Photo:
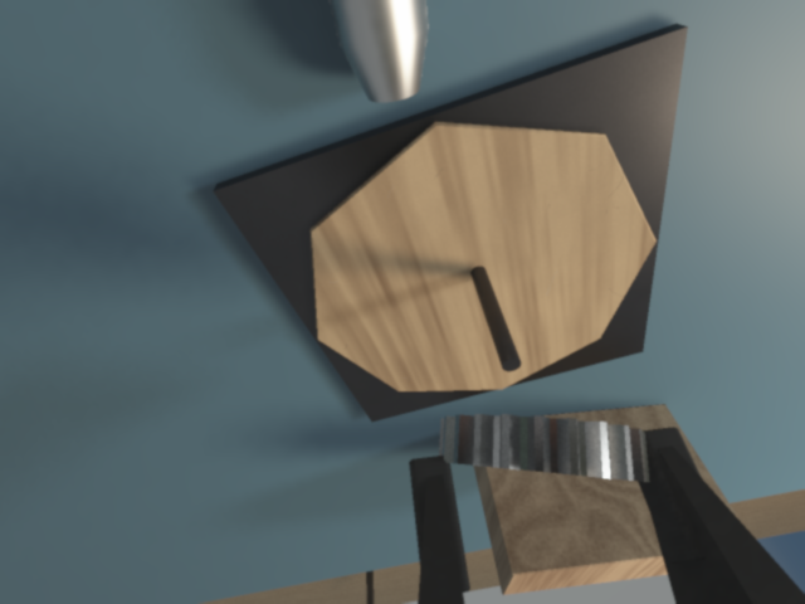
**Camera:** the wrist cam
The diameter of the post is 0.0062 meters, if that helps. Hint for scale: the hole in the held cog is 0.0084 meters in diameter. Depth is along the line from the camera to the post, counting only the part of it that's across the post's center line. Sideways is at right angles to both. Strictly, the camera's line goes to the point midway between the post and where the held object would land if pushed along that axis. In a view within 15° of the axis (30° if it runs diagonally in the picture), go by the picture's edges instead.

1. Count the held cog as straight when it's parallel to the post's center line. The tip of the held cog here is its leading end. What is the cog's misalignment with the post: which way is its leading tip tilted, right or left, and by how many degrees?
Right, 20 degrees

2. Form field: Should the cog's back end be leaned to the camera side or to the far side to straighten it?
The back end should be leaned 23° to the camera side.

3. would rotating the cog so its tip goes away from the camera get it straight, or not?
yes

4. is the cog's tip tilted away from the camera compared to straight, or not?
no

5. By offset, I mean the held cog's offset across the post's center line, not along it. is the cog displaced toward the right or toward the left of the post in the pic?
toward the right

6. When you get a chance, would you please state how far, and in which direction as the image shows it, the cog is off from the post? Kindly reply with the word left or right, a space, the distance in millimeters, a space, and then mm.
right 0.6 mm
